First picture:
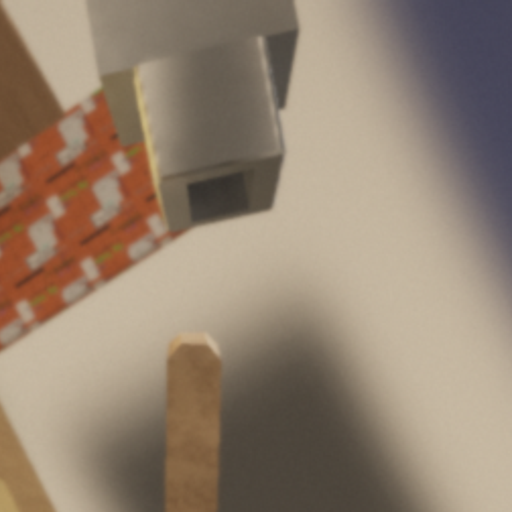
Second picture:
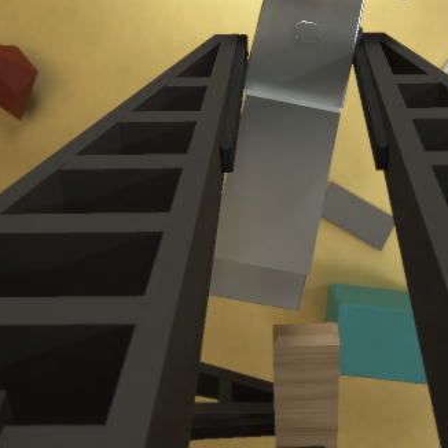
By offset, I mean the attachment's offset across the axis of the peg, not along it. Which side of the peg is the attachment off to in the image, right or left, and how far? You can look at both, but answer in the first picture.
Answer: Right, 2.4 mm

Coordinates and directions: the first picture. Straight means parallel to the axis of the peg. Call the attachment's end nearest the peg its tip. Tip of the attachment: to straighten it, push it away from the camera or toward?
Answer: Away

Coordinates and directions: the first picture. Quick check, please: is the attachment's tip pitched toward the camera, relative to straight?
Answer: Yes

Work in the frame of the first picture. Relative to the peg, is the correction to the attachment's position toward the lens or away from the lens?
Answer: Away from the lens

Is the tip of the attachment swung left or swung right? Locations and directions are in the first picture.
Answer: It's swung right.

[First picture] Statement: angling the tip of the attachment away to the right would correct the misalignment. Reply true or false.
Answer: false

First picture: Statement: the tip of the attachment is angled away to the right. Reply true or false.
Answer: true
